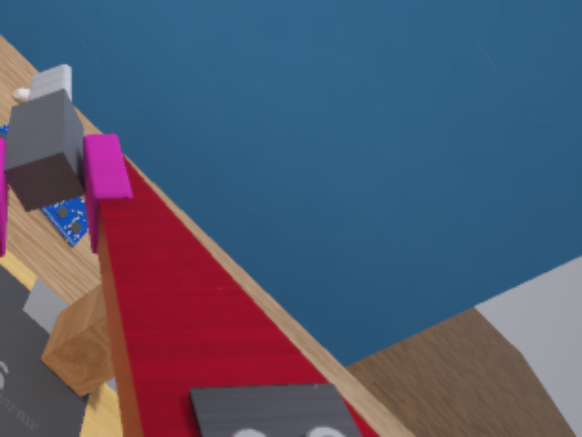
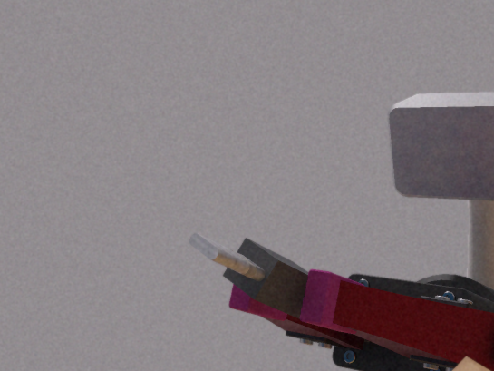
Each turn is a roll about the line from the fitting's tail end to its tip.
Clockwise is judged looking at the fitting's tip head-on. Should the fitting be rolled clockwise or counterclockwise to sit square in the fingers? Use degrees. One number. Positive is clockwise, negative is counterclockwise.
-22
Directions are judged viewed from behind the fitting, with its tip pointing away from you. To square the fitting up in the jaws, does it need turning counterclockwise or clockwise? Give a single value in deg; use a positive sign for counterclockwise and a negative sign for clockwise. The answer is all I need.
-22
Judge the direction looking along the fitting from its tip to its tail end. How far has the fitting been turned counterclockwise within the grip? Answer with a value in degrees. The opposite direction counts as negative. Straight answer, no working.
-22
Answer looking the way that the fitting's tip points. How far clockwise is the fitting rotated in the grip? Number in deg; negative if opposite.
-22
